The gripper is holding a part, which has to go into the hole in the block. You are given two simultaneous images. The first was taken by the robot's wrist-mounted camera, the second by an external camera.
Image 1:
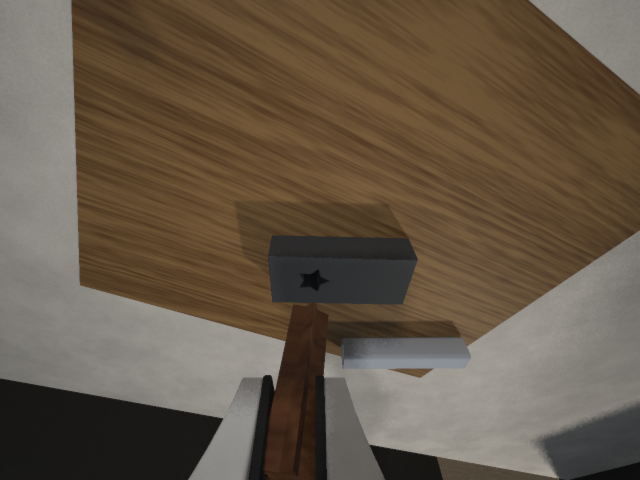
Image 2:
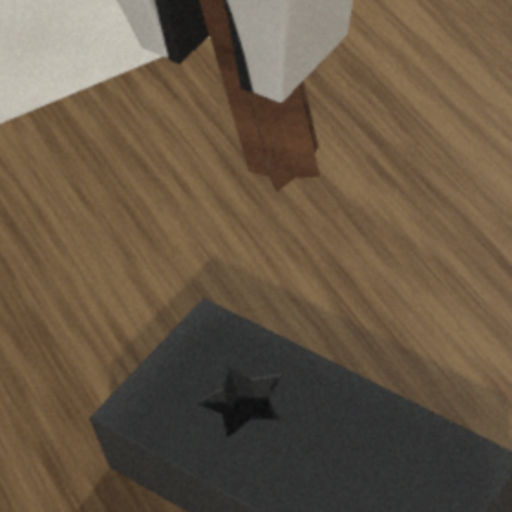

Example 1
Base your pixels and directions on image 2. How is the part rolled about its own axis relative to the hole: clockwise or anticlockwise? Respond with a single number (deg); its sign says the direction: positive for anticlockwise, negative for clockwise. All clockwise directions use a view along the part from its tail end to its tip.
2
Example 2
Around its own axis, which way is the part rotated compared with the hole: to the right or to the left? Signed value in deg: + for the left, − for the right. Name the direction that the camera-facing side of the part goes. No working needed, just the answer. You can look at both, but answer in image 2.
-2
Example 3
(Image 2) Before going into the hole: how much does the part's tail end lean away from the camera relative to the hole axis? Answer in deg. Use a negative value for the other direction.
5
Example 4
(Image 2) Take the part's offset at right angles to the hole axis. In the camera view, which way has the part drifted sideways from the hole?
To the right
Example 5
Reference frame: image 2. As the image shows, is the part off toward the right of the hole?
Yes
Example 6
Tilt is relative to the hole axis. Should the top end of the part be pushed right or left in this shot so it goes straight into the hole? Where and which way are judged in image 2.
Right.
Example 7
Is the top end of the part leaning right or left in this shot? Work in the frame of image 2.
Left.
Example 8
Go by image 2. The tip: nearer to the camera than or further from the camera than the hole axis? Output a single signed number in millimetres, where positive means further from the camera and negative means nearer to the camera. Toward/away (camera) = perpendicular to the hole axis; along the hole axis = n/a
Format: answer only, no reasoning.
17.4
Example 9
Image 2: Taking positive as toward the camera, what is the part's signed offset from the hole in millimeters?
-17.4 mm
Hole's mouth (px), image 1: x=312, y=280
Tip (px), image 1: x=309, y=313
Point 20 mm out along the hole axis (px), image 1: x=312, y=313
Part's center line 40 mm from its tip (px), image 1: x=288, y=455
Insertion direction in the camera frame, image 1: [0.00, -0.61, 0.79]
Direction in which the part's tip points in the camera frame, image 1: [0.10, -0.60, 0.79]
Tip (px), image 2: x=287, y=166
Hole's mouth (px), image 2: x=243, y=399
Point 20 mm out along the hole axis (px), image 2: x=225, y=329
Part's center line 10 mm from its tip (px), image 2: x=275, y=118
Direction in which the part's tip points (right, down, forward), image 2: [0.10, 0.66, 0.74]
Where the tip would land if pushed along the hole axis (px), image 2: x=311, y=309
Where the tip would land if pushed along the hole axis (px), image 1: x=310, y=244
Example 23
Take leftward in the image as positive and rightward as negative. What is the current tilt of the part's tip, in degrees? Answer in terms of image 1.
-6°
